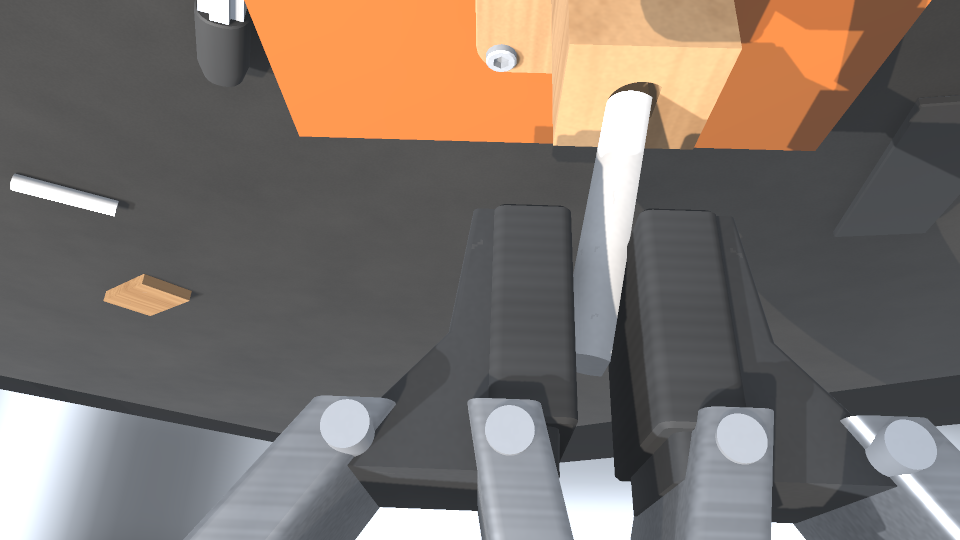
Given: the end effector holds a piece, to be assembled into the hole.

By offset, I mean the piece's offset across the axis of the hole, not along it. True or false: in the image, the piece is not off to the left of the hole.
False

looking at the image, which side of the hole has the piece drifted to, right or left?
left

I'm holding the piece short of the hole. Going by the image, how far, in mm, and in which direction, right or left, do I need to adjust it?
0.8 mm, right

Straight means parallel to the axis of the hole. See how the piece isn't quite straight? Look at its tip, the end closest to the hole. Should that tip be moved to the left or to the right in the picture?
Left

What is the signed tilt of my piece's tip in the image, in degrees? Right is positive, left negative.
11°
